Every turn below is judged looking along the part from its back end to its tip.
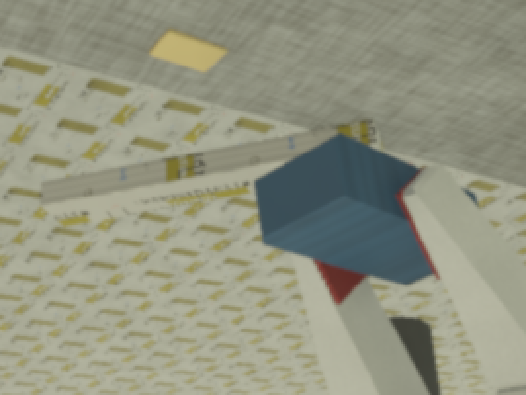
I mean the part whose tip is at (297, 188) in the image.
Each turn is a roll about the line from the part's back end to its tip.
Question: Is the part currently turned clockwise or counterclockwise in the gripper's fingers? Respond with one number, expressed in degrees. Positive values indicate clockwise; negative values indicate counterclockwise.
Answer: 7.9
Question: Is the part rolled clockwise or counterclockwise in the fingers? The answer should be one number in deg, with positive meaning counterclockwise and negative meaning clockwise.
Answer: -7.9
